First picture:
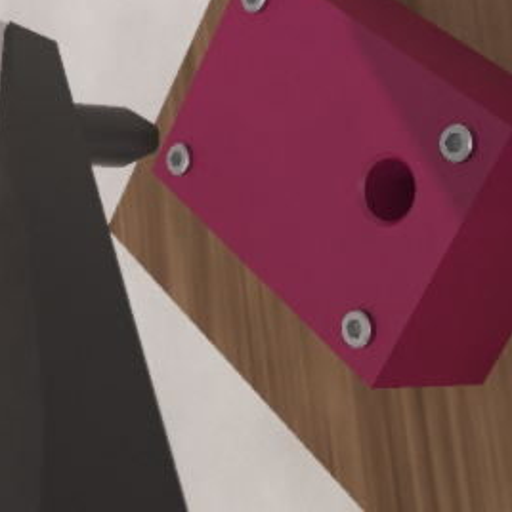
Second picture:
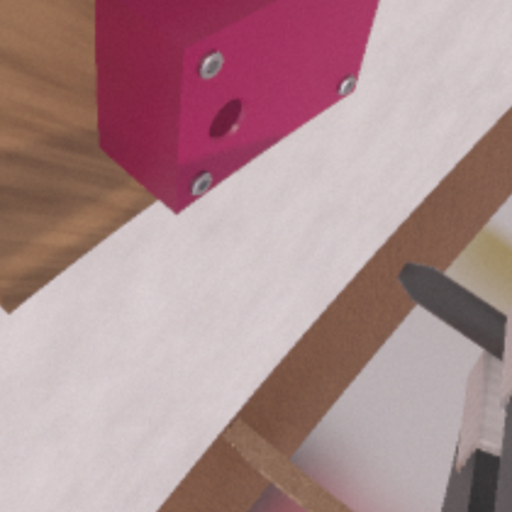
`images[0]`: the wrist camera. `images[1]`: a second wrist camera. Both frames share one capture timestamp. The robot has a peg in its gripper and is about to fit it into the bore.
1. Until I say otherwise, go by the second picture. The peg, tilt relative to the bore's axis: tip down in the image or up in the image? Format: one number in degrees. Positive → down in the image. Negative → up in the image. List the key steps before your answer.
Tip at [404, 270]
20 mm back along its center line: [500, 335]
If it were straight, that would be at [497, 340]
The difference has a component of 5.8 px up in the image
At about 5.98 px/mm, that's 5.8 / 5.98 = 1.0 mm
Its tail end leans asin(1.0 / 20) = 3° that way, so its tip points down in the image
Answer: 3
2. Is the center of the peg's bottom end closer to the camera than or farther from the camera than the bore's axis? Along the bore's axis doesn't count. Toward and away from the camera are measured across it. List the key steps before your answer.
The second picture: tip at [404, 270], bore at [228, 120]
The first picture: tip at [149, 138], bore at [385, 189]
Let g be the gap along the axis, d the offset away from the second picture's camera, and s the offset downward in the second picture
s ≈ 2.1 mm
In the second picture it looks 39.0 mm out along the axis: 0.88 g + 0.48 d = 39.0
In the first picture it looks -3.0 mm across the axis (down is positive): -0.99 d - 0.16 s = -3.0
Solving: g = 42.9 mm, d = 2.7 mm
Answer: Farther
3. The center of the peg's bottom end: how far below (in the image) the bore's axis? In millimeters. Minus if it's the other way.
2.1
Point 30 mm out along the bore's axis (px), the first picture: [221, 172]
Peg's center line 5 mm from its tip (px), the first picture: [114, 136]
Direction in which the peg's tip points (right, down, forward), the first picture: [0.82, 0.09, 0.56]
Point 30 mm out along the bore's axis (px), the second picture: [349, 214]
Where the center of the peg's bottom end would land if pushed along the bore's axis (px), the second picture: [226, 134]
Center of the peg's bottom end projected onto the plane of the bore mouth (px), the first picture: [397, 167]
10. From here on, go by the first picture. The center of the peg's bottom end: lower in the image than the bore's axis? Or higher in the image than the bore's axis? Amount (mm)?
Higher, 3.0 mm
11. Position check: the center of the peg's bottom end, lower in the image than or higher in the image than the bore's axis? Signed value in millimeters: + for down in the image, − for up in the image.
-3.0
